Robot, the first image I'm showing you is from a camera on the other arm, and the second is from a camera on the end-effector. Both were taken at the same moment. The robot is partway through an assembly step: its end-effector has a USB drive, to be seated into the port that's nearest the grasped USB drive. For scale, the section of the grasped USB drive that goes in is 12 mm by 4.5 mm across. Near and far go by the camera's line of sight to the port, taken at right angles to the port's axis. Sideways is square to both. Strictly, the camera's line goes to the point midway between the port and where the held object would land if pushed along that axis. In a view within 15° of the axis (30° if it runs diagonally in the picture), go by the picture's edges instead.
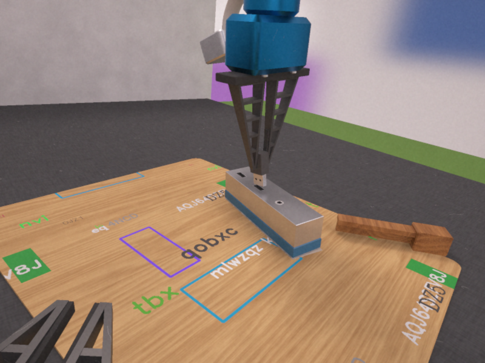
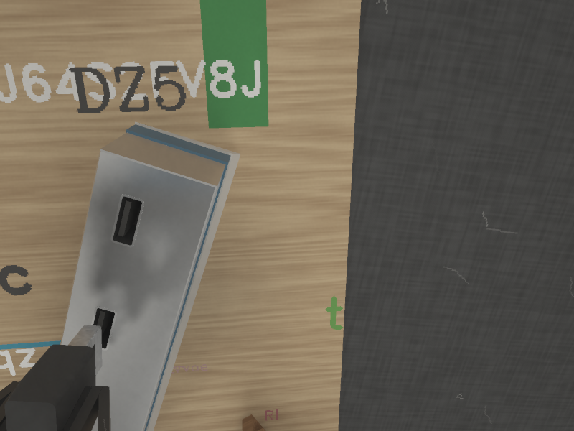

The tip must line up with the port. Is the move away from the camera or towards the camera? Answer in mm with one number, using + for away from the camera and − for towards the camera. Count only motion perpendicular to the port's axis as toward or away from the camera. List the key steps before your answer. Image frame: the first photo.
The first photo: tip at (260, 184), port at (258, 187)
The second photo: tip at (93, 345), port at (101, 328)
Let g be the gap along the axis, d the offset away from the first photo's camera, and s the offset to the right in the first photo
s ≈ 1.2 mm
In the first photo it looks 2.8 mm out along the axis: 0.89 g + 0.45 d = 2.8
In the second photo it looks 4.6 mm out along the axis: 0.64 g - 0.73 d + 0.26 s = 4.6
Solving: g = 4.2 mm, d = -2.2 mm
So: +2.2
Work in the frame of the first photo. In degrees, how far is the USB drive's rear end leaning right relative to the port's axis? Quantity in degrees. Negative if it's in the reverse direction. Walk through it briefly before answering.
Tip at (260, 184)
30 mm back along its center line: (258, 153)
If it were straight, that would be at (261, 154)
The difference has a component of 2.6 px left
At about 1.13 px/mm, that's 2.6 / 1.13 = 2.3 mm
Its rear end leans asin(2.3 / 30) = 4° that way, so its tip points right
So: -4
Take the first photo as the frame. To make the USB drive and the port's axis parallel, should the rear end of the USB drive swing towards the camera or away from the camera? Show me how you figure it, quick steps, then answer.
If it were straight, the USB drive would be seen about 64° from end-on
It's seen about 68° from end-on
Its rear end leans 68 - 64 = 4° away from the camera, so its tip points towards the camera
So: towards
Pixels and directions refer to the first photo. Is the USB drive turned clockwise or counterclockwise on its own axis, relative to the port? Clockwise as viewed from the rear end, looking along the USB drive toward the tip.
counterclockwise
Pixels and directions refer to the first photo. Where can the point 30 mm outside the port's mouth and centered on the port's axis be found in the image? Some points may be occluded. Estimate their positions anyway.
(259, 157)
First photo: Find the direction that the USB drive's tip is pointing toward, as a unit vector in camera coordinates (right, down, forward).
[0.06, 0.93, 0.37]
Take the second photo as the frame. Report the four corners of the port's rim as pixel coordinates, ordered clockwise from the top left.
(97, 307), (115, 312), (106, 349), (88, 344)
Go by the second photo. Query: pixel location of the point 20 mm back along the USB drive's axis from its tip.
(58, 394)
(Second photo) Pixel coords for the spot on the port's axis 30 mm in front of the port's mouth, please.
(50, 413)
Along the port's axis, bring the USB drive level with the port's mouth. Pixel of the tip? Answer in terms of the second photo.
(99, 335)
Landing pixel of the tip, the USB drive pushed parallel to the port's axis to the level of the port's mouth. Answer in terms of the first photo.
(259, 188)
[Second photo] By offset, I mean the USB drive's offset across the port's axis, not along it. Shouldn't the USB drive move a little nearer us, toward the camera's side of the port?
Yes
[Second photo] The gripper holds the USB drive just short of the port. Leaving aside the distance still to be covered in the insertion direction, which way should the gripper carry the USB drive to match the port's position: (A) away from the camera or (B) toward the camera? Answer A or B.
B
